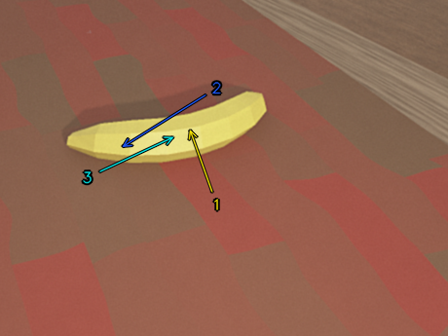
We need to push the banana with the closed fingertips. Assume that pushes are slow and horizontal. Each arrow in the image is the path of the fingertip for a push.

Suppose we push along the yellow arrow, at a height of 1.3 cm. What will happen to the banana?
It slides along with almost no turn.
